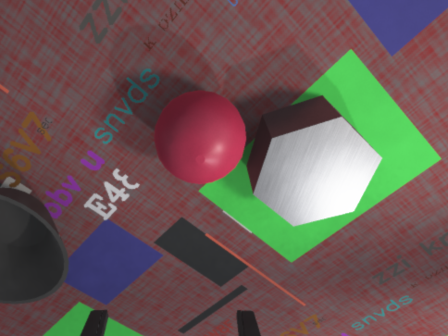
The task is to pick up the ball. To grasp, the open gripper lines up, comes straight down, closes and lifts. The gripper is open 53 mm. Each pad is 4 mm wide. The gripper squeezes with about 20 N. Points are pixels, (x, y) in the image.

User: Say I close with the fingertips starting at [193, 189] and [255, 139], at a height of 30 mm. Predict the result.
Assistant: It slips out as the fingers close.
